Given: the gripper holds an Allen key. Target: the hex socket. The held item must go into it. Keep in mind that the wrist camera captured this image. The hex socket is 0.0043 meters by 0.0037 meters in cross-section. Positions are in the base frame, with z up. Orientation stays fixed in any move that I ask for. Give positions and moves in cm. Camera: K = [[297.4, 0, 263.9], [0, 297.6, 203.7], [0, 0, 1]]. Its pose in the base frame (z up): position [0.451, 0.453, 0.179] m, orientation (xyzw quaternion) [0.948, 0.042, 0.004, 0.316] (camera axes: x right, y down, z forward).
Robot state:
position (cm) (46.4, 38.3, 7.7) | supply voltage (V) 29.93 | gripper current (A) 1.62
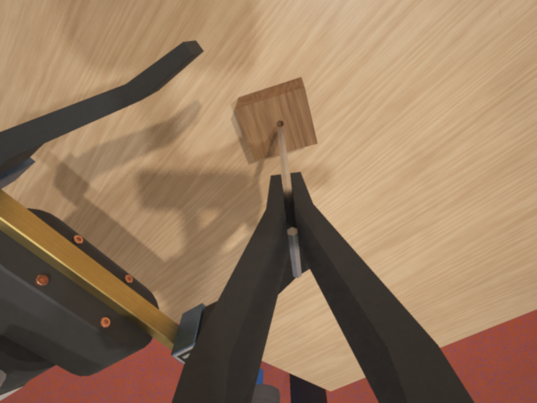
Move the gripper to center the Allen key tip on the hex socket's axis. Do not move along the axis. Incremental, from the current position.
(0.0, 0.1, 0.0)
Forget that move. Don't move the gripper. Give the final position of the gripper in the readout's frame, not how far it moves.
(46.4, 38.3, 7.7)
